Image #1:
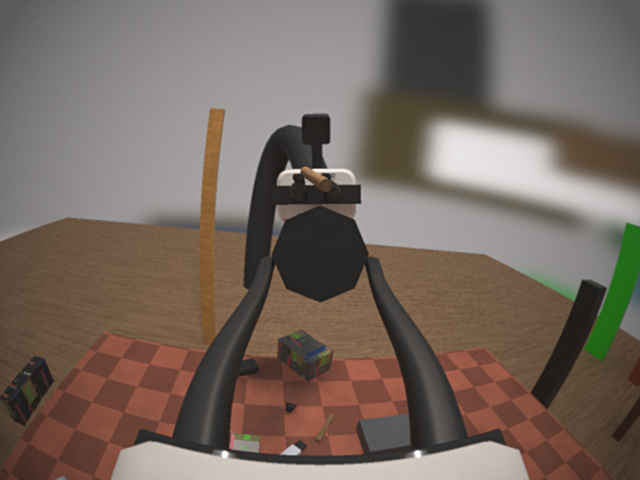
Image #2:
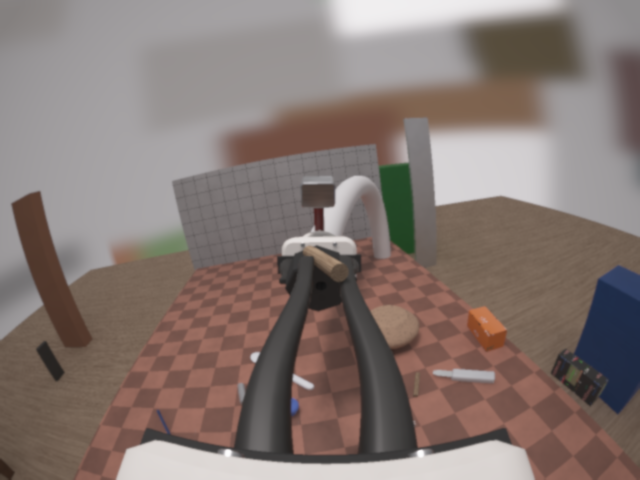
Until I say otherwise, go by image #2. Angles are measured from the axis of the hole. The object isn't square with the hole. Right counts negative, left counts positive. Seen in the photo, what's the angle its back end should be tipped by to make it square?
16°
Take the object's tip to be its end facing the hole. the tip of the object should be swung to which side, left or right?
right
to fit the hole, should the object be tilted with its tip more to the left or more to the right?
right
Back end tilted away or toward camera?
toward
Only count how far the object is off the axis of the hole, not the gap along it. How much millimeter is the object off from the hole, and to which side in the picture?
6.8 mm to the left
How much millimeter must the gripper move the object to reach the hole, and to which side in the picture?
6.8 mm to the right
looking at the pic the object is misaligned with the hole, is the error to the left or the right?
to the left
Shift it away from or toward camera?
Away
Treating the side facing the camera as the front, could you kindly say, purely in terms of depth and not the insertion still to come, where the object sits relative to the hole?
In front of it
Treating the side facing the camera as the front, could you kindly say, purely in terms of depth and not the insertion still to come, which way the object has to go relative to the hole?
Toward the back
